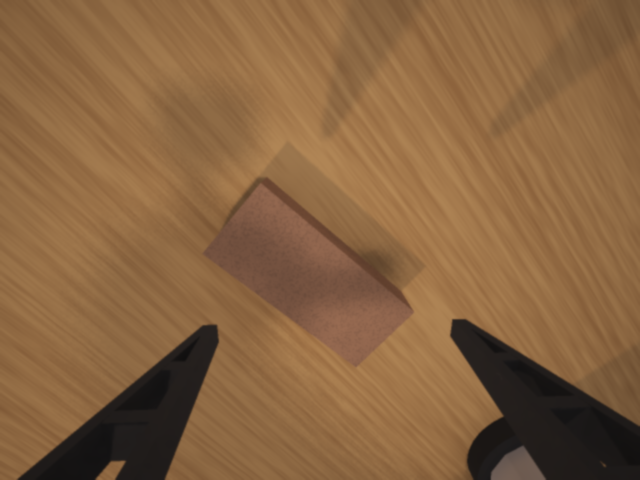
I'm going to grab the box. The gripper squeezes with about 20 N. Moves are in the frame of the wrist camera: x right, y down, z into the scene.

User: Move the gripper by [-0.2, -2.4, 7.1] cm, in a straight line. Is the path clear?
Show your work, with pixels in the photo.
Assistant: Path of the gripper's tip: [336, 330] to [327, 255]
Height above the table: 9.7 cm to 2.2 cm
After 6.9 cm, a finger hits the box at [242, 254].
Answer: No.
